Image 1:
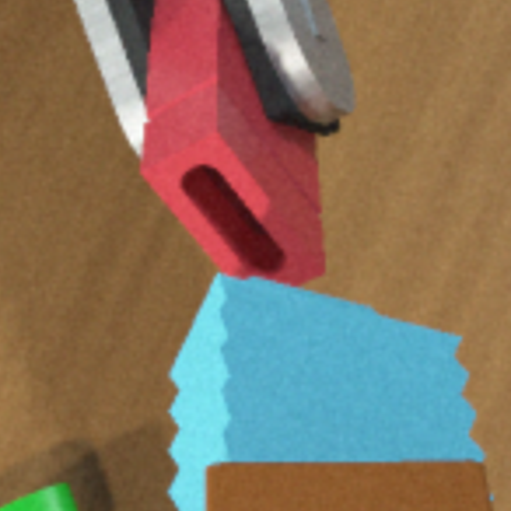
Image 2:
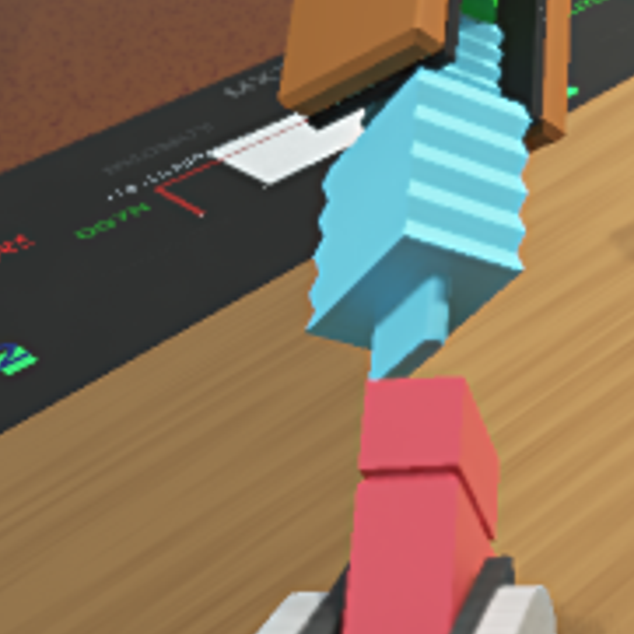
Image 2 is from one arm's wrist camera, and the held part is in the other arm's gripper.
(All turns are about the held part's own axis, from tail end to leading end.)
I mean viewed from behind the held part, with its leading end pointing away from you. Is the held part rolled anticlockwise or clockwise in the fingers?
clockwise
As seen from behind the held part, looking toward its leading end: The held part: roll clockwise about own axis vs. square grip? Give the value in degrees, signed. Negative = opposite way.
19
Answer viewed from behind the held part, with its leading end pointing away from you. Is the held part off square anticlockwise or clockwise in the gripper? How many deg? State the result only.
clockwise, 19°
